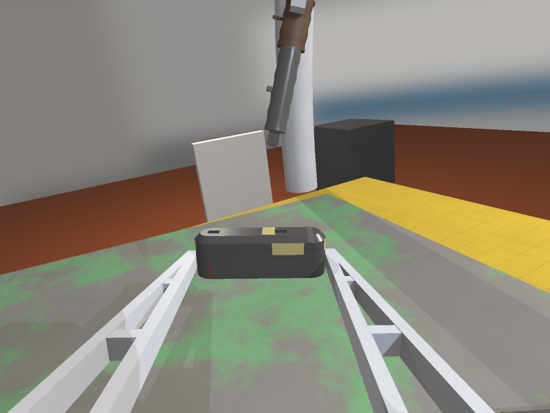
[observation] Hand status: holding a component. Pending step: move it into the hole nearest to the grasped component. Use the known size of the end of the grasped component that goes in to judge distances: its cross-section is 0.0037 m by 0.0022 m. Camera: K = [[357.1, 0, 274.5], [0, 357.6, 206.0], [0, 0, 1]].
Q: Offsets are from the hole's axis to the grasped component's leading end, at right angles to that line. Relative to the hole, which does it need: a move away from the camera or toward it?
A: toward
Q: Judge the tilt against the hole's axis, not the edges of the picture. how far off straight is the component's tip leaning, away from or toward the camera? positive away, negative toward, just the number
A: -14.0°
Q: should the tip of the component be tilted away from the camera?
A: yes
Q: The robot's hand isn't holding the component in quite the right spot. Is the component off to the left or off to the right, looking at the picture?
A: It's off to the left.
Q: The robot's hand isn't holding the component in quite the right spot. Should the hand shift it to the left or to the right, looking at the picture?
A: It should shift it to the right.
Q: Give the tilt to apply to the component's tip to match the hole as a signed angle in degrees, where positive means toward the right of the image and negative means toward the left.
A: +11.8°
